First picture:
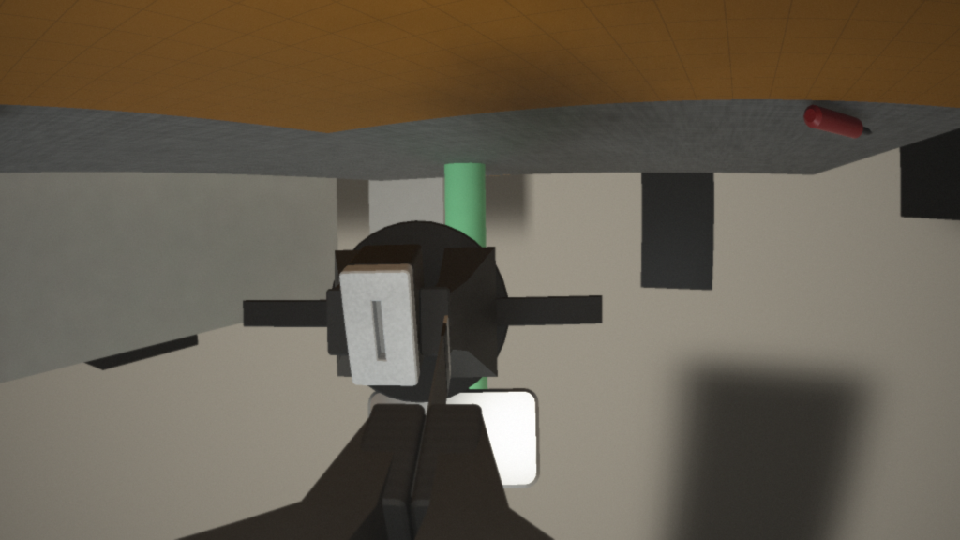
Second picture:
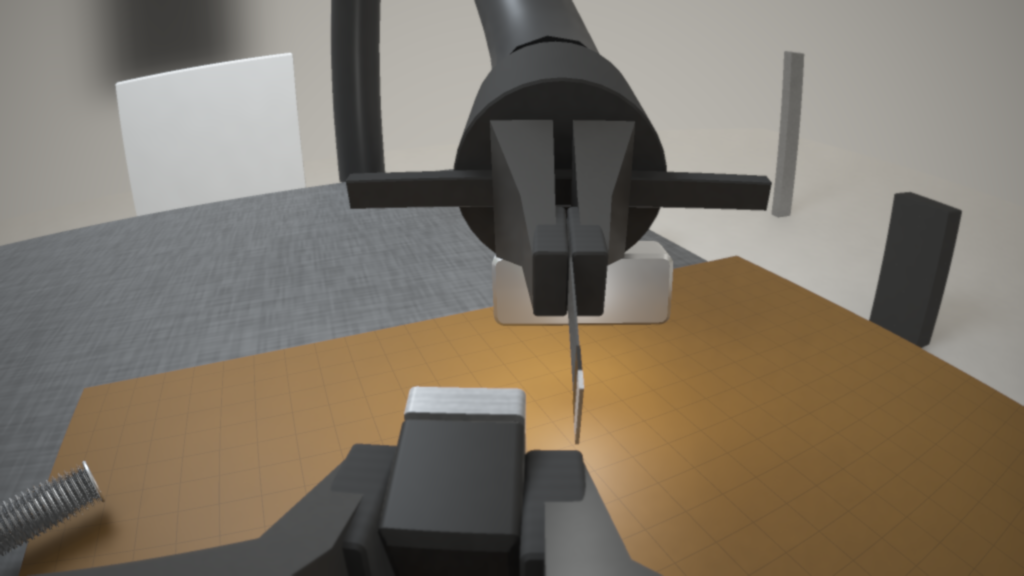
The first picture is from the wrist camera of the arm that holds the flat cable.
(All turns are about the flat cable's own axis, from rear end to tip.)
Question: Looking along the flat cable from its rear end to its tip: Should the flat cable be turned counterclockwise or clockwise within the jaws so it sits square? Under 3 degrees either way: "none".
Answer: none

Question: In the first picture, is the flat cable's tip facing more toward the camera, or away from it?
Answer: Away
